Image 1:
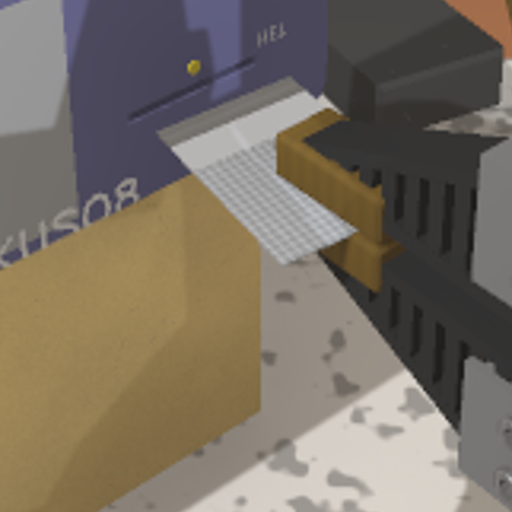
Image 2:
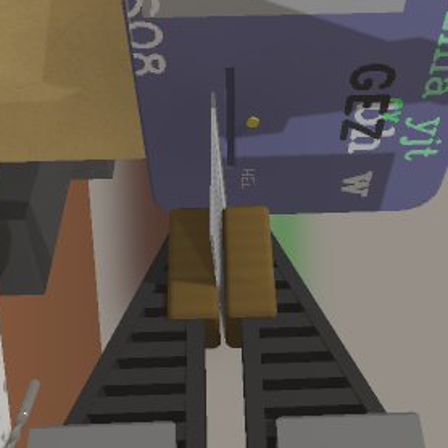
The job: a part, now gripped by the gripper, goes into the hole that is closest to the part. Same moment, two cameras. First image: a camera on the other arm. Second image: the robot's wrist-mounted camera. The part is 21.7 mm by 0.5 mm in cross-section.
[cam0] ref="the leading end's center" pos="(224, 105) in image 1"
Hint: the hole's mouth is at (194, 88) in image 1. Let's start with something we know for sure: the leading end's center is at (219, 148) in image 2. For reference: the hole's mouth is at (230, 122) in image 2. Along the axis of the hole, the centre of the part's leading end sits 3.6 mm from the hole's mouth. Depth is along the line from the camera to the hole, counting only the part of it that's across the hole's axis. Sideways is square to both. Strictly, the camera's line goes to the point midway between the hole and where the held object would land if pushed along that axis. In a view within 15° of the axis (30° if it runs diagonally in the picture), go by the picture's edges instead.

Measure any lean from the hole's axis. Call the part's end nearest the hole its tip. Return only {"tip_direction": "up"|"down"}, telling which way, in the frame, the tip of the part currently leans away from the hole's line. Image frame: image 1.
{"tip_direction": "up"}
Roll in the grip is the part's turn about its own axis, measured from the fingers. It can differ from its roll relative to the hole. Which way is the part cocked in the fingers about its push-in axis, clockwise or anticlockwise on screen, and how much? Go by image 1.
anticlockwise, 4°
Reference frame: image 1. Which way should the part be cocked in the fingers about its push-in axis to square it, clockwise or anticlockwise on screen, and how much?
clockwise, 4°
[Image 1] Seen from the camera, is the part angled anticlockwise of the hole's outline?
Yes
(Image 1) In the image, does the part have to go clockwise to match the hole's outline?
Yes.
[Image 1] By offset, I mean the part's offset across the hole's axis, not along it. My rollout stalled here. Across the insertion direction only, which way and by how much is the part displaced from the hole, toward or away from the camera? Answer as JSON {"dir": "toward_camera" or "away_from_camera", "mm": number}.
{"dir": "away_from_camera", "mm": 3}
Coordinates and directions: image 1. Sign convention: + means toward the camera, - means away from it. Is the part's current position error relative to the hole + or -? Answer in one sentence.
The error is -.
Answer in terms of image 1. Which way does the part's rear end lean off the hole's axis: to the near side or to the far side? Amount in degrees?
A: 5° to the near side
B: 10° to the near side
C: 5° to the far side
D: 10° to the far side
A
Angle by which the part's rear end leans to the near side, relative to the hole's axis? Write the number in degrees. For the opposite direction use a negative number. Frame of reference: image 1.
5
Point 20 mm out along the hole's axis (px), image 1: (292, 154)
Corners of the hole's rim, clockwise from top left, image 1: (130, 115), (254, 56), (254, 63), (130, 122)
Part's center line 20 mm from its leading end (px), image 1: (307, 183)
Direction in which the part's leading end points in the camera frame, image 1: [-0.43, -0.41, 0.80]
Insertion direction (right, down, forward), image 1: [-0.56, -0.34, 0.75]
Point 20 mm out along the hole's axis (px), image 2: (234, 218)
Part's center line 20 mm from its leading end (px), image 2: (219, 235)
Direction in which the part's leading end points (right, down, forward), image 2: [-0.02, -0.74, 0.67]
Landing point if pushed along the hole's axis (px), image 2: (218, 132)
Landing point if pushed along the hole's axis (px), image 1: (207, 94)
